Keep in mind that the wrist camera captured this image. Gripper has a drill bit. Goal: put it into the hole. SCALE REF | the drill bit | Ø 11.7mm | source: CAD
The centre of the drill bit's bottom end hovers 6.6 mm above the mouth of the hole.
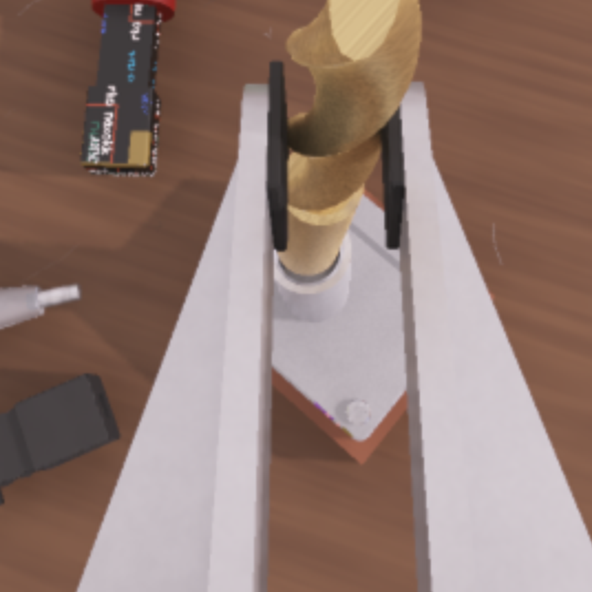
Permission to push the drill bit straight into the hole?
No. Swing the drill bit's back end 4 degrees to the left, pivoting on its leading end. Then push it straight in.
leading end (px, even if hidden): (307, 244)
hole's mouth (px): (308, 250)
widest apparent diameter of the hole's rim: 64 px
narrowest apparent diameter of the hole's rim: 63 px
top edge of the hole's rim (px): (308, 218)
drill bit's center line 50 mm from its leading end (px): (320, 189)
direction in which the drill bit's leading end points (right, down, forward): [-0.06, 0.30, 0.95]
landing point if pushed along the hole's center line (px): (308, 250)
